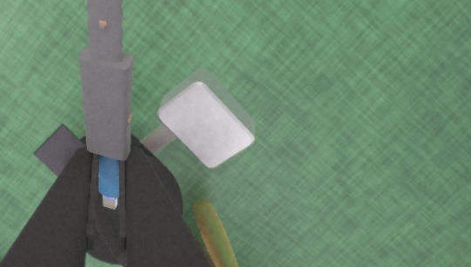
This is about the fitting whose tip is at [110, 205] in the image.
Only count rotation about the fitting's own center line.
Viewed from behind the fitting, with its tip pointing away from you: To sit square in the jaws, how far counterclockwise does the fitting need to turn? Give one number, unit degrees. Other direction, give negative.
19
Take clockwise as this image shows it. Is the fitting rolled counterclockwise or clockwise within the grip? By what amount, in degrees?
clockwise, 19°
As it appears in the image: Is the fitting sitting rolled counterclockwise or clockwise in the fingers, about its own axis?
clockwise
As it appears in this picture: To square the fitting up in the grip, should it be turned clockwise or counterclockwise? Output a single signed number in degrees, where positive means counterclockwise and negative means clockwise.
19
